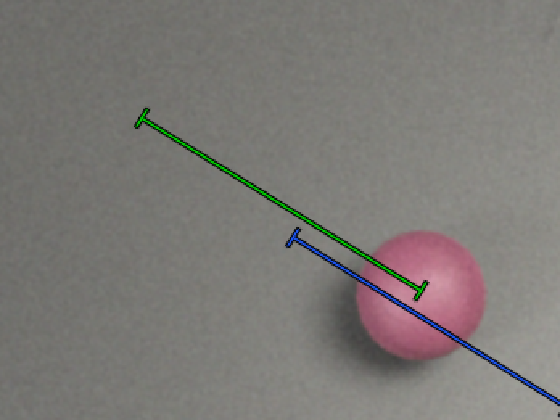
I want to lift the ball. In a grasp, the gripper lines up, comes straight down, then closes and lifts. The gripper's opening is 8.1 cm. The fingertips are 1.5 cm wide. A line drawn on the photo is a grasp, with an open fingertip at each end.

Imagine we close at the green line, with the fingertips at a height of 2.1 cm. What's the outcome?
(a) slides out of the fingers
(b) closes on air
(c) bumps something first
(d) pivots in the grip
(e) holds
c
